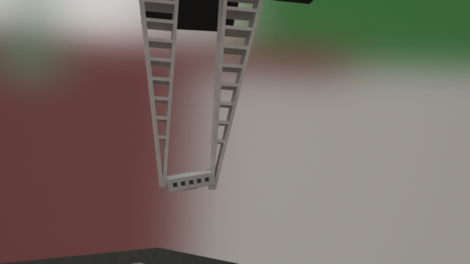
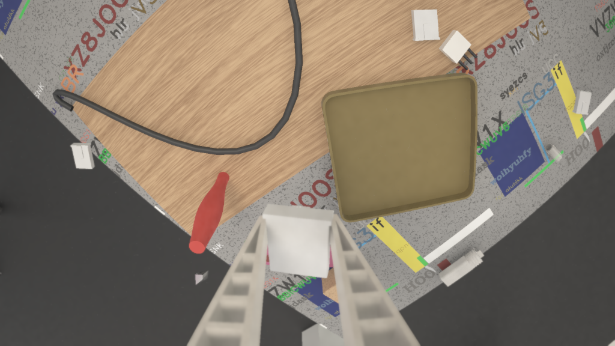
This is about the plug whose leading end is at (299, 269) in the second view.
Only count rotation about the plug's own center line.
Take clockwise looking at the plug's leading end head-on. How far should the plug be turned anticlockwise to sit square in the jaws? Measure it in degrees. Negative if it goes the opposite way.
-13
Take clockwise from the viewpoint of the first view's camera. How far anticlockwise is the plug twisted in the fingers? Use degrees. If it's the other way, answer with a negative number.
+13
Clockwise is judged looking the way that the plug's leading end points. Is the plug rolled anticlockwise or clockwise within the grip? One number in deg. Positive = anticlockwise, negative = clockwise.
-13
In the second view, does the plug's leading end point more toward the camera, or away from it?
away
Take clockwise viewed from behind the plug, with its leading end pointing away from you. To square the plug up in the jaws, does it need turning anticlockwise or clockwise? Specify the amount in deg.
anticlockwise, 13°
